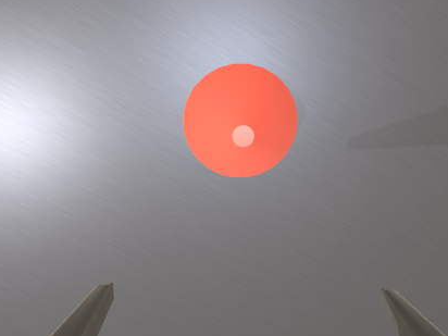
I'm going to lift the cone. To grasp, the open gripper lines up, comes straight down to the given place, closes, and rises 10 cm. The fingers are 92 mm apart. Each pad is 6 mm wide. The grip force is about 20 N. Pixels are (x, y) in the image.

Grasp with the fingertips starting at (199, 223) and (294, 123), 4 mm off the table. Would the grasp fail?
Yes.
